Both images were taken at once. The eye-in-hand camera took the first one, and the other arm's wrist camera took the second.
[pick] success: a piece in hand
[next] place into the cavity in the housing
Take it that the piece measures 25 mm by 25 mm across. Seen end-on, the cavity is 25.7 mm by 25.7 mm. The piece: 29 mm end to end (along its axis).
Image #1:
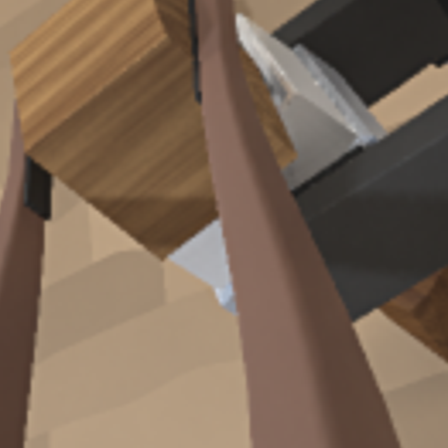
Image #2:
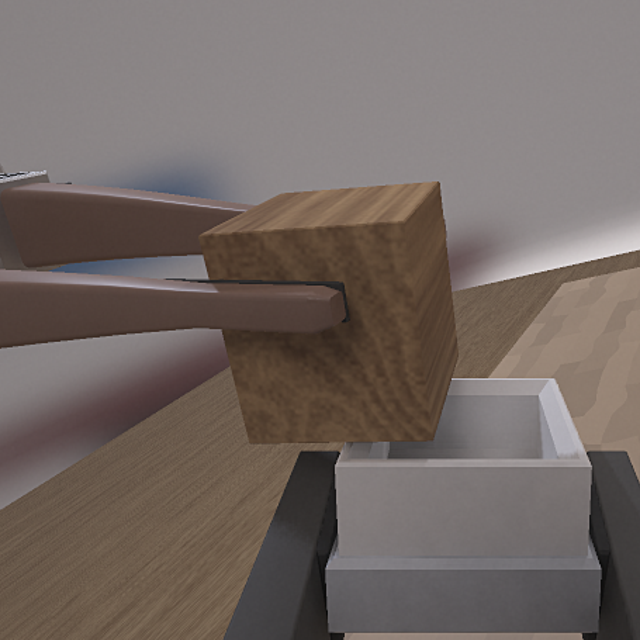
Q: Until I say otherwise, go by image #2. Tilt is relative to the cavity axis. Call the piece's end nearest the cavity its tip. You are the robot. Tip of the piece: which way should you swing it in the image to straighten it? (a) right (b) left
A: b
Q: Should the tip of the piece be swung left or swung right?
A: It should be swung left.
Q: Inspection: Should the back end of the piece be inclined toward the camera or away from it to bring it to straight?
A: The back end should be inclined 7° away from the camera.
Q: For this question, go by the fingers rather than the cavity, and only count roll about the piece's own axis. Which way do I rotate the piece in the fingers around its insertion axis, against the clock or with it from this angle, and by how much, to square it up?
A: With the clock, 12°
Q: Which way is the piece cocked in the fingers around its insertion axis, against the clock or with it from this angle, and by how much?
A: Against the clock, 12°
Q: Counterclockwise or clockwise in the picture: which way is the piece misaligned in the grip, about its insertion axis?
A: counterclockwise
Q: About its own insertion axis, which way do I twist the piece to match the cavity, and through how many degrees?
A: Counterclockwise, through 7 degrees.
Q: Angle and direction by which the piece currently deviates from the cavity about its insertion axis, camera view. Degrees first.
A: 7° clockwise
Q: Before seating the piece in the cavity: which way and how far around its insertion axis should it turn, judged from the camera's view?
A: counterclockwise 7°
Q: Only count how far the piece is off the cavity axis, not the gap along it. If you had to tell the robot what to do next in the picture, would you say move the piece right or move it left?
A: I'd say move it right.
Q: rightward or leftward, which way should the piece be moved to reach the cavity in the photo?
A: rightward
